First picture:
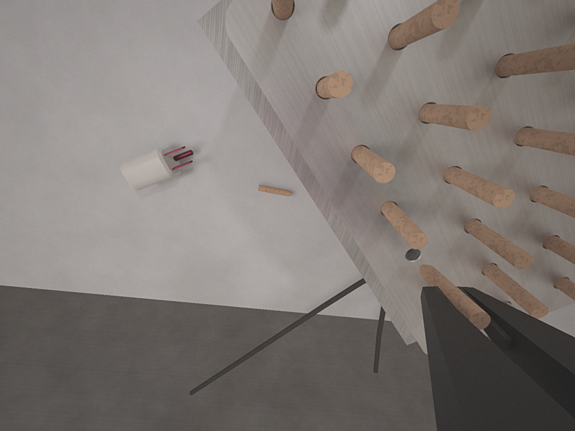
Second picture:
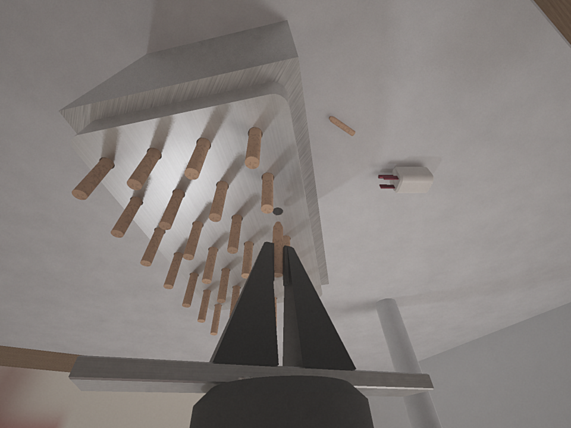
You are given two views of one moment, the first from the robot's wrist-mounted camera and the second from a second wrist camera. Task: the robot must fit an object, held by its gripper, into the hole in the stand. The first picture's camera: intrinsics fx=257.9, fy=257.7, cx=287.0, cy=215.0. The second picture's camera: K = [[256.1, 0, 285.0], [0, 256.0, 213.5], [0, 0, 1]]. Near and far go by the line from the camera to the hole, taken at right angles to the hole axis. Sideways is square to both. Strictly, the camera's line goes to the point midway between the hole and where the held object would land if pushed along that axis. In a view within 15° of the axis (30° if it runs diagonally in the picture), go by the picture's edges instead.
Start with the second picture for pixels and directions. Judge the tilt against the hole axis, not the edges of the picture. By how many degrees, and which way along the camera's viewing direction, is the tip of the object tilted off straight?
9° toward the camera

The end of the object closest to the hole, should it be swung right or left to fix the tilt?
It should be swung left.
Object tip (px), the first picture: (423, 267)
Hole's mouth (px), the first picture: (413, 254)
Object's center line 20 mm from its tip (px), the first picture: (452, 295)
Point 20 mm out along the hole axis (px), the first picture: (437, 285)
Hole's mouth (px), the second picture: (277, 211)
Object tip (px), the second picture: (278, 222)
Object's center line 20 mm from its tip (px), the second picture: (277, 252)
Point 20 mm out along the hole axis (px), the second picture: (278, 235)
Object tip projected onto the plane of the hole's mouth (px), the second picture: (277, 211)
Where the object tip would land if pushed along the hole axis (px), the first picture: (412, 254)

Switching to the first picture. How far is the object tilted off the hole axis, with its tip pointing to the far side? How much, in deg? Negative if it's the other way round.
8
